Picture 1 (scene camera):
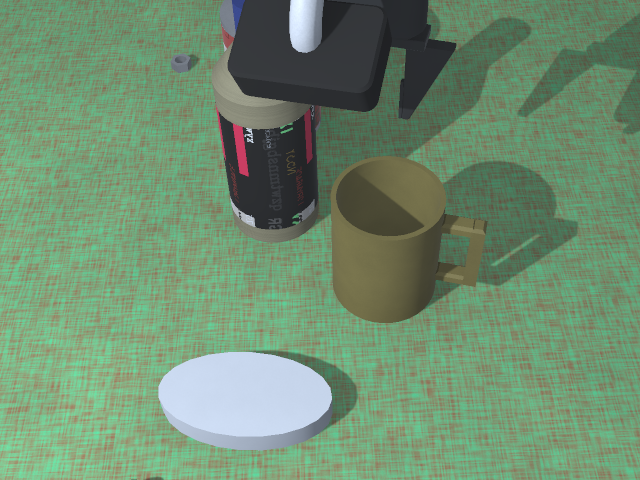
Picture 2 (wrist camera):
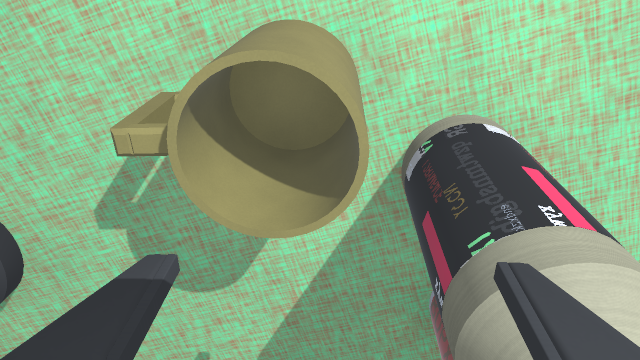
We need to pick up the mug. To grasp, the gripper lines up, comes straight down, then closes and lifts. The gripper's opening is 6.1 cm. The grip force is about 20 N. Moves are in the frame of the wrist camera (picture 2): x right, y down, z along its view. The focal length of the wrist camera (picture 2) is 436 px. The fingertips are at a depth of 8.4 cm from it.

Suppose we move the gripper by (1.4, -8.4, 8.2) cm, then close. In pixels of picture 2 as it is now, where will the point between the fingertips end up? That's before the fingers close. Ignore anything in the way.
(365, 2)

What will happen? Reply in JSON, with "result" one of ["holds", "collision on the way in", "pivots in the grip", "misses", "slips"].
{"result": "misses"}

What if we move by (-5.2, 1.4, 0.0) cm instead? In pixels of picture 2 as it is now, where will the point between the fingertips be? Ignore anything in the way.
(65, 335)

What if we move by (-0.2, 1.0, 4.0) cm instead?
(324, 272)

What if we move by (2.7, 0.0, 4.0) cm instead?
(424, 237)

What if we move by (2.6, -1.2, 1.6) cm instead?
(443, 200)

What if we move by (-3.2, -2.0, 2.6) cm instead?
(204, 164)

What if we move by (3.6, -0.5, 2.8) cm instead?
(471, 225)

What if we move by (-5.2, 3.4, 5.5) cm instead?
(165, 336)
